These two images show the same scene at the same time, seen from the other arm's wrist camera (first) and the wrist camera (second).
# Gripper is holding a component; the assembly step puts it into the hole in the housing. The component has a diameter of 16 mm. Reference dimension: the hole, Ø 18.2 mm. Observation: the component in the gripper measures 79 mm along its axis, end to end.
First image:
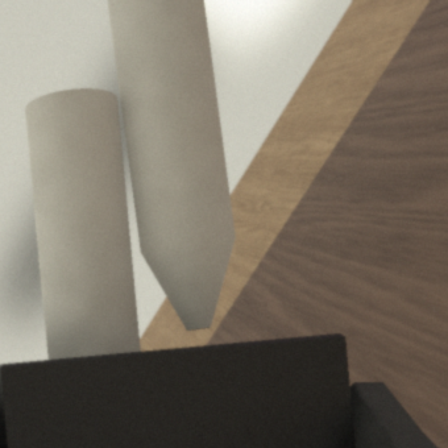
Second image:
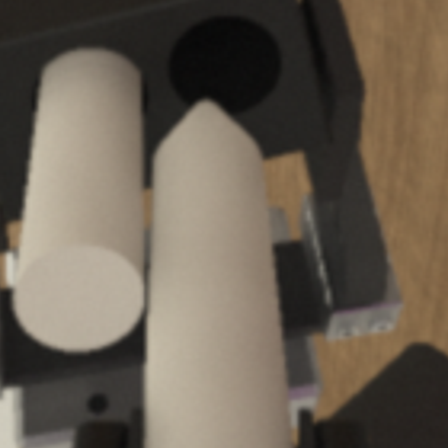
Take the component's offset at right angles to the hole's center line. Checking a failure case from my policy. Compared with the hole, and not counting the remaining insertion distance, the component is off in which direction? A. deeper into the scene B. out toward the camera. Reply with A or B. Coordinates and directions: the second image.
A
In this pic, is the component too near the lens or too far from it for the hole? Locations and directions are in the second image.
Too far
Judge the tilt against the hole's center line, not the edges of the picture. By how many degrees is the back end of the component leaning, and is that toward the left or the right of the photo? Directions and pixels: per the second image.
2°, toward the left.
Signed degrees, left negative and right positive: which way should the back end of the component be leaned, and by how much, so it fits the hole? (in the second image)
+2°
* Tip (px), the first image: (198,329)
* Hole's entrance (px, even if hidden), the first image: (213,346)
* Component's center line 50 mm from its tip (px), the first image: (160,37)
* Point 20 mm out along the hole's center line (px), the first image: (203,233)
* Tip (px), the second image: (205,112)
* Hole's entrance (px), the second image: (225,66)
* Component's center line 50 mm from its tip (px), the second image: (215,356)
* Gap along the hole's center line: 3.0 mm
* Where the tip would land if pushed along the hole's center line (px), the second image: (204,101)
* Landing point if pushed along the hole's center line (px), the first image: (200,346)
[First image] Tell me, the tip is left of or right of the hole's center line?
Left
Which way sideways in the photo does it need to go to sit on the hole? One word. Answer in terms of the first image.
right
